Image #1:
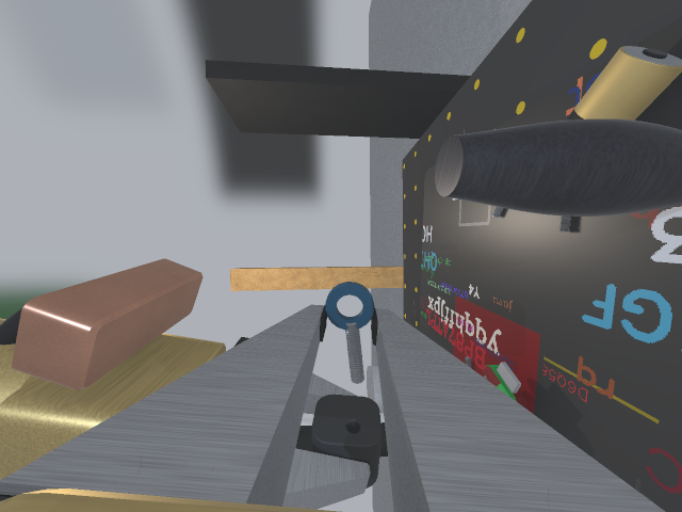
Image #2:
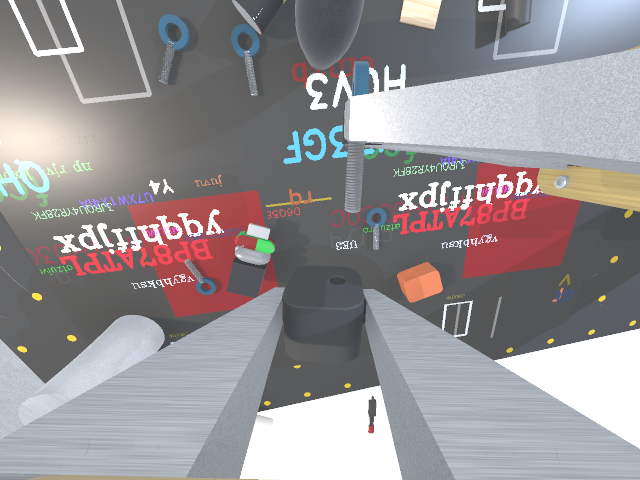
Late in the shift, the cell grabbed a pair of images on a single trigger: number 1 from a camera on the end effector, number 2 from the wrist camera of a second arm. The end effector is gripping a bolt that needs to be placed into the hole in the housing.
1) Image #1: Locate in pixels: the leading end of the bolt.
[357, 379]
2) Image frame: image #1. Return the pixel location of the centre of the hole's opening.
[353, 426]
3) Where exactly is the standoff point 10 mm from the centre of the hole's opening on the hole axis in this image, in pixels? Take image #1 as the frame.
[354, 408]
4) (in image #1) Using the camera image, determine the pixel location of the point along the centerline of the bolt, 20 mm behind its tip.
[353, 337]
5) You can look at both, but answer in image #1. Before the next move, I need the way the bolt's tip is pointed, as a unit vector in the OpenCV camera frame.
[0.11, 0.97, 0.21]
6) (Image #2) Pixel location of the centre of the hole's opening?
[337, 279]
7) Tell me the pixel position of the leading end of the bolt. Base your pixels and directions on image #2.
[352, 209]
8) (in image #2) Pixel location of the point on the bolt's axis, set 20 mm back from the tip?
[355, 152]
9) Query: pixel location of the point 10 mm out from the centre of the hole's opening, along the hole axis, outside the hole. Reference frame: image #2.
[338, 257]
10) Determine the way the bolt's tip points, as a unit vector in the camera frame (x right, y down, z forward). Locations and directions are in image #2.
[0.00, 0.87, 0.49]
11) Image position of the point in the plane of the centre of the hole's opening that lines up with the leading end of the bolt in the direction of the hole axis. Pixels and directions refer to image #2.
[348, 279]
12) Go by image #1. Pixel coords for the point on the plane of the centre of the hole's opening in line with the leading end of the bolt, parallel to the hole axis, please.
[354, 435]
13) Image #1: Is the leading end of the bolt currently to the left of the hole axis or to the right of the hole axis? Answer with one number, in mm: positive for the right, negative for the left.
0.4
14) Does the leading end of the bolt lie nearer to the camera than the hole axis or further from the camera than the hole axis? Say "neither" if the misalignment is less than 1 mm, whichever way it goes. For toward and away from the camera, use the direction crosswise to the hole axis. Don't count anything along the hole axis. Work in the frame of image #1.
Nearer
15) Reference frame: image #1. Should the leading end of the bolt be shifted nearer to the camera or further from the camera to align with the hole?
Further
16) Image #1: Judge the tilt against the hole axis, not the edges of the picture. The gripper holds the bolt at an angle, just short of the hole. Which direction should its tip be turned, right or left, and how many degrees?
Left, 9 degrees
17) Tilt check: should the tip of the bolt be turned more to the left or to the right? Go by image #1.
left
